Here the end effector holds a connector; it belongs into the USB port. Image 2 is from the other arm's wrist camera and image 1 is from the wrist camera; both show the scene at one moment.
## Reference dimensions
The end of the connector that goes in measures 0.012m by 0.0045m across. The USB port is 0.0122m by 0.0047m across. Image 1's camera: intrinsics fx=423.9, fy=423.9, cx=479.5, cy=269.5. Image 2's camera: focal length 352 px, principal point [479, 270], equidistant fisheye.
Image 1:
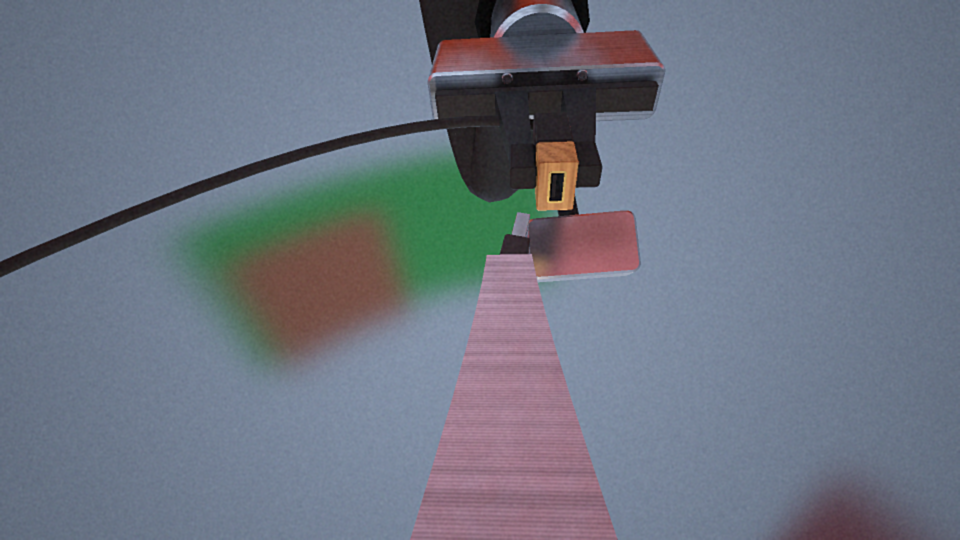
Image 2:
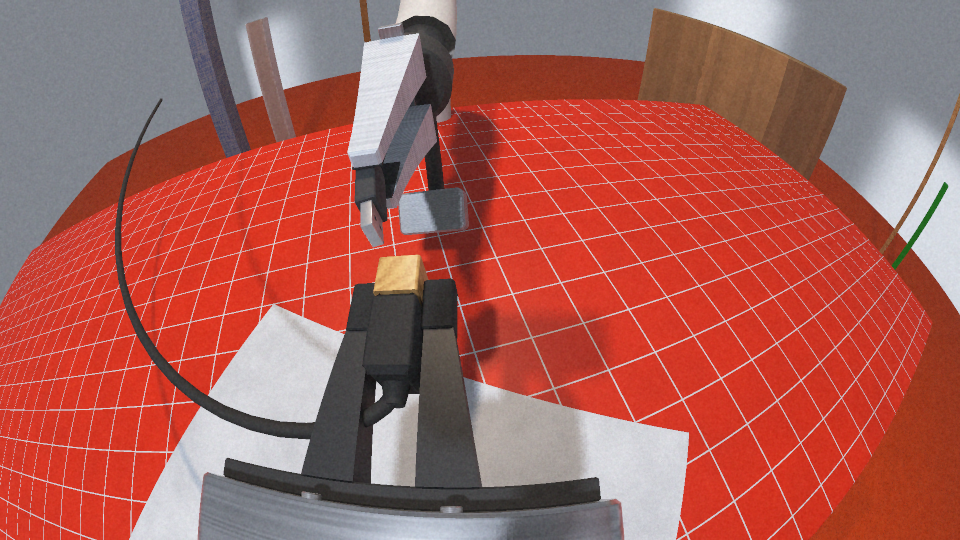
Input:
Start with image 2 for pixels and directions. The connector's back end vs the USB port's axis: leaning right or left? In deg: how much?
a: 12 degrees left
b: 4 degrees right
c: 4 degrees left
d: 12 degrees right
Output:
a
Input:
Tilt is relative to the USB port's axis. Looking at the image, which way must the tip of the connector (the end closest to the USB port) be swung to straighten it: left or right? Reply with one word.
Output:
left
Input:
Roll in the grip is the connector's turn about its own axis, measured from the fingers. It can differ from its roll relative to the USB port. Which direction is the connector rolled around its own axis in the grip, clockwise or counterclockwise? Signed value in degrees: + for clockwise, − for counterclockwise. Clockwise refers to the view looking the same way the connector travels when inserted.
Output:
4
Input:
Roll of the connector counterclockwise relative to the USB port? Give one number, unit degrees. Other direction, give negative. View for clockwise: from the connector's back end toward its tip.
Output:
-4
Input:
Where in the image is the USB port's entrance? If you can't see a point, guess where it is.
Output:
[407, 275]
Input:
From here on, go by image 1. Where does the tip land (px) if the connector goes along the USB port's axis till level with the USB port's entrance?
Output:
[521, 202]
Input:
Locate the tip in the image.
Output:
[522, 225]
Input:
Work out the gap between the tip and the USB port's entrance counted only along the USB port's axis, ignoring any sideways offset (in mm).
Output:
13 mm
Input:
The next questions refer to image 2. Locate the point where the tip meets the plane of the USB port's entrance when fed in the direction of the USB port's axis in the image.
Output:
[365, 265]
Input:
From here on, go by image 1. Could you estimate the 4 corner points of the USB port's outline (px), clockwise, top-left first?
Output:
[550, 173], [564, 172], [561, 201], [548, 201]
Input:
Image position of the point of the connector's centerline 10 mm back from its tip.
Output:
[517, 245]
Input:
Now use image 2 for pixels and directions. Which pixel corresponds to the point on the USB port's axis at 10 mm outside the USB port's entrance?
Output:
[409, 251]
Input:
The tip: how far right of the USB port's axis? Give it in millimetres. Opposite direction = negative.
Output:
-14
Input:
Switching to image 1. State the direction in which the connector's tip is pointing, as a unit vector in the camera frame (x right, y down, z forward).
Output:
[0.23, -0.75, 0.62]
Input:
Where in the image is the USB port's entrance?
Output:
[556, 187]
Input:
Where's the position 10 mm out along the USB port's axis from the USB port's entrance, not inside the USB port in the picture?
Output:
[559, 204]
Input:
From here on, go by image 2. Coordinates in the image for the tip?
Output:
[372, 236]
